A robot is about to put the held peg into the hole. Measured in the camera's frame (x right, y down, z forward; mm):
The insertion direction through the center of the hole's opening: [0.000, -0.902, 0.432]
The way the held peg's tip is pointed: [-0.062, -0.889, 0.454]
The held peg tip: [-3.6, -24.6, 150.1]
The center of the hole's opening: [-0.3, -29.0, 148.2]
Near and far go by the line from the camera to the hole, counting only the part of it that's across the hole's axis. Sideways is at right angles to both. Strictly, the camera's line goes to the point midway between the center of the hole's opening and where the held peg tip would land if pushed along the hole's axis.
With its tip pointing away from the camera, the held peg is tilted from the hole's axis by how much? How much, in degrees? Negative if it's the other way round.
1
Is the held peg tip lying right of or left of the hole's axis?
Left
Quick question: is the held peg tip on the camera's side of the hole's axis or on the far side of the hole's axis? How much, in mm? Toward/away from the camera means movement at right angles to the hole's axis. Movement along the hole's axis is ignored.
3.6 mm to the far side
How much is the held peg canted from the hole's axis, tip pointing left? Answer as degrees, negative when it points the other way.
4
